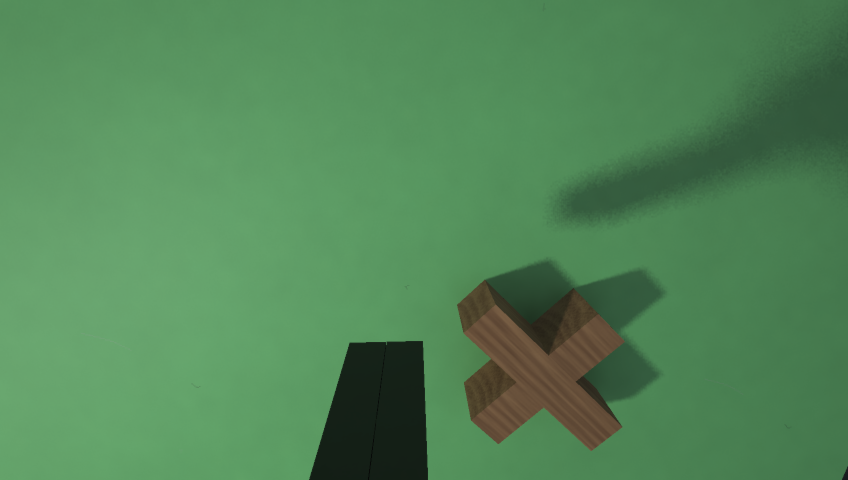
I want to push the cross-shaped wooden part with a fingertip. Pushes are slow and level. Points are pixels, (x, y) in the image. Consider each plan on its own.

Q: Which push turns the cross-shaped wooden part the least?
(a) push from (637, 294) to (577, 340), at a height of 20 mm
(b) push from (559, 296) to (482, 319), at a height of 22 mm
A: (a)

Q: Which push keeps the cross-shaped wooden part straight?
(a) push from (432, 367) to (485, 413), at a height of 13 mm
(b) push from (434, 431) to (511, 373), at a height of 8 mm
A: (b)

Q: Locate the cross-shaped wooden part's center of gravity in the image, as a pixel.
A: (536, 363)
